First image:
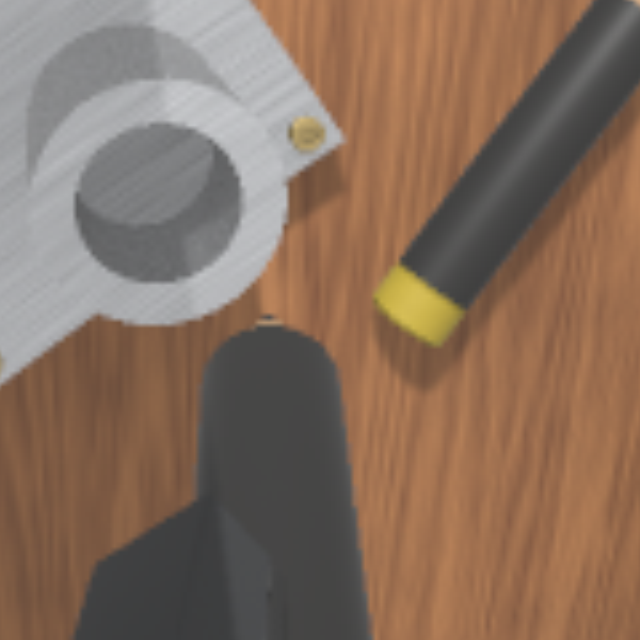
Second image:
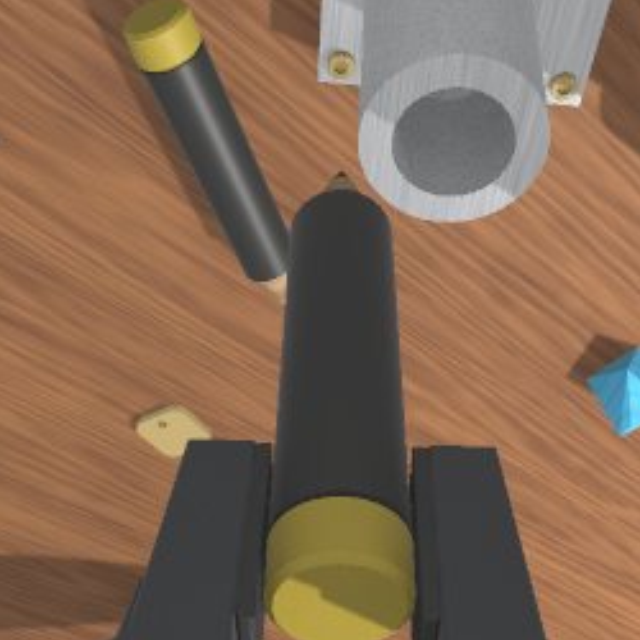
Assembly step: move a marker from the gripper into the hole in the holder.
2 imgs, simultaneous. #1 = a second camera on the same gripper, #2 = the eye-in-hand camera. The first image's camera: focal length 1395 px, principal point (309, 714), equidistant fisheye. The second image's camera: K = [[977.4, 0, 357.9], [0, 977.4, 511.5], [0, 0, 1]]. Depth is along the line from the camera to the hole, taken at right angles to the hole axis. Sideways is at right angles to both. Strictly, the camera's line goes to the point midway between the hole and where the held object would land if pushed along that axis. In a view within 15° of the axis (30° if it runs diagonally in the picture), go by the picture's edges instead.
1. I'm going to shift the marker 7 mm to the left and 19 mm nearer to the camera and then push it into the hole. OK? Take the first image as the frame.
Not yet. Tilt the marker's back end 9.8° to the right, pivoting on its leading end. Then make that move, and guide it straight in.
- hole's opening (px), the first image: (159, 204)
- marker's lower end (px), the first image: (268, 320)
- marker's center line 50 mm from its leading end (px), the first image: (274, 506)
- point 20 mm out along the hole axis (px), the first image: (174, 242)
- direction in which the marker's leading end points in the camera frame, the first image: [-0.04, -0.64, 0.77]
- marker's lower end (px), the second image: (341, 176)
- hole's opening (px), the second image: (453, 144)
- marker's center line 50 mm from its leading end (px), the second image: (340, 339)
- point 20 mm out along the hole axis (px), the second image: (456, 214)
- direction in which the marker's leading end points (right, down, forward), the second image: [-0.01, -0.72, 0.69]
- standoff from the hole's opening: 8 mm
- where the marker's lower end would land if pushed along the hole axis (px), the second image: (343, 148)
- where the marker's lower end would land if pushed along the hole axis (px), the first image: (259, 302)

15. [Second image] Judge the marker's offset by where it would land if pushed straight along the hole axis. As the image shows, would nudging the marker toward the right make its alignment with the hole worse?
No

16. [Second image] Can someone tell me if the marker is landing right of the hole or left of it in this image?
It's landing left of it.
